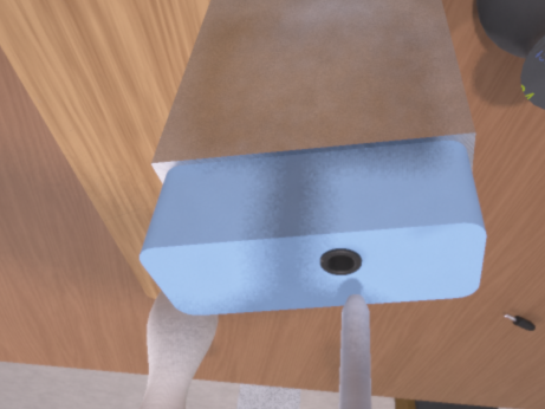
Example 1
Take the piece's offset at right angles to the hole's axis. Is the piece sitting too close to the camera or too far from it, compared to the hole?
Too far
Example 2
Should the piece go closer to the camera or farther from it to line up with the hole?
Closer
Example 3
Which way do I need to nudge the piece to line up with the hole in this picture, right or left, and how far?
Left, 4.4 mm
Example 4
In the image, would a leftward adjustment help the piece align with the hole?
Yes
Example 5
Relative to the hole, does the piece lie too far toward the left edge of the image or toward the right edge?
It lies too far toward the right edge.
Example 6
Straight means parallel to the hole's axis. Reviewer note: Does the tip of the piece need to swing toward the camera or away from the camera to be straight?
The tip needs to swing 11° toward the camera.
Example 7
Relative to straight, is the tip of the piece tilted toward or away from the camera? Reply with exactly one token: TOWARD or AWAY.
AWAY
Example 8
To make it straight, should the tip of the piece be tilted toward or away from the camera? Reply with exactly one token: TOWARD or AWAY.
TOWARD
